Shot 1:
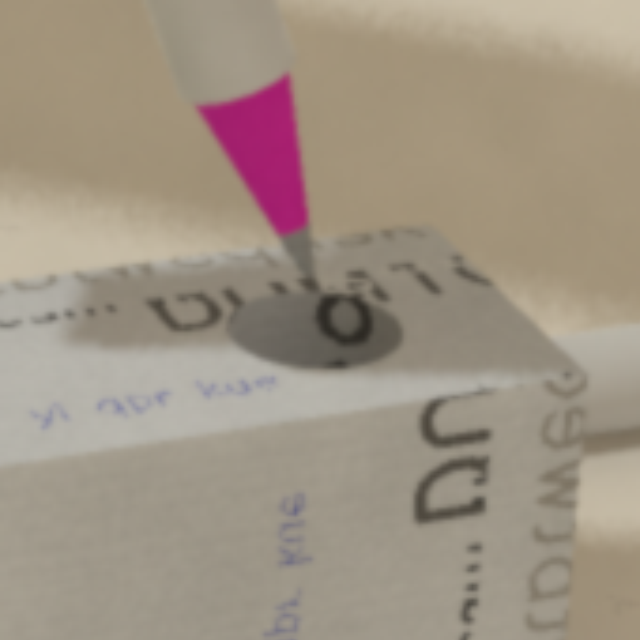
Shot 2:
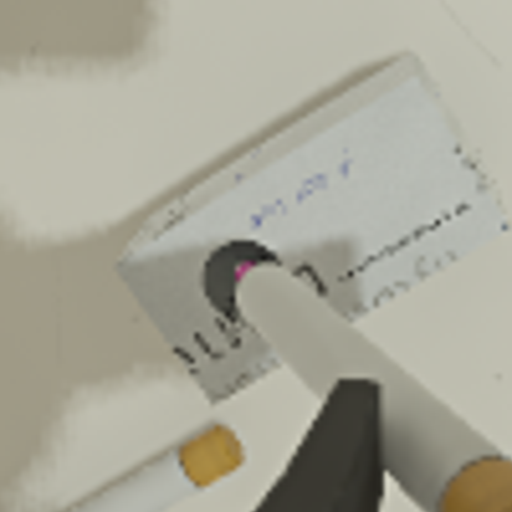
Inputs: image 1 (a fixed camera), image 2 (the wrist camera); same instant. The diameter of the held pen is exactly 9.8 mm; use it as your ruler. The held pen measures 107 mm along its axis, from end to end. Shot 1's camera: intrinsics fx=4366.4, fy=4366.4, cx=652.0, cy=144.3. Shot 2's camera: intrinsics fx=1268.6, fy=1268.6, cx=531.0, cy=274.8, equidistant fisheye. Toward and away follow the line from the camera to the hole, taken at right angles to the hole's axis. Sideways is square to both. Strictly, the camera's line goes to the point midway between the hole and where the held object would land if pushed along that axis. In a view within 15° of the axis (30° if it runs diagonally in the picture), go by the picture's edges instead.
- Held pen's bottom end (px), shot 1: (309, 274)
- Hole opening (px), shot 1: (315, 329)
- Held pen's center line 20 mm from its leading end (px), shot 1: (230, 54)
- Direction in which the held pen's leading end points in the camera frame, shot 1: [0.28, 0.88, 0.39]
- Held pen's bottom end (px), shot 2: (238, 266)
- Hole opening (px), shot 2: (243, 281)
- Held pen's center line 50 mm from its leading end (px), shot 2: (332, 358)
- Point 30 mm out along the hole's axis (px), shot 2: (220, 343)
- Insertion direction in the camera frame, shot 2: [-0.10, -0.30, 0.95]
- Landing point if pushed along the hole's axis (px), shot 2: (243, 253)
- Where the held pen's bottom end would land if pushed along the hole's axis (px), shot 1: (305, 355)
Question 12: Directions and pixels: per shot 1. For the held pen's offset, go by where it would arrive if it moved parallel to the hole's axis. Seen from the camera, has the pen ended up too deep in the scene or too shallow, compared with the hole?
Too shallow
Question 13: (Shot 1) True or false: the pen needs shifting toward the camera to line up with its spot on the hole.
False
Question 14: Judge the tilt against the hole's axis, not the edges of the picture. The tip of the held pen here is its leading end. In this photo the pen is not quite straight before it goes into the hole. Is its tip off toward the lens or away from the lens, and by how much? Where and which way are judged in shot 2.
Away from the lens, 11°
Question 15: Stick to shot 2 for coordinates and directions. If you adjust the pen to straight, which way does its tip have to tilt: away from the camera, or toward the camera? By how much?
Toward the camera, 11 degrees
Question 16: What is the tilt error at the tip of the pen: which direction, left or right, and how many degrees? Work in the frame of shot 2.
Left, 18°
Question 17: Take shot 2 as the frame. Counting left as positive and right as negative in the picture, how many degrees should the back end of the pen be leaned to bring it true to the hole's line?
18°
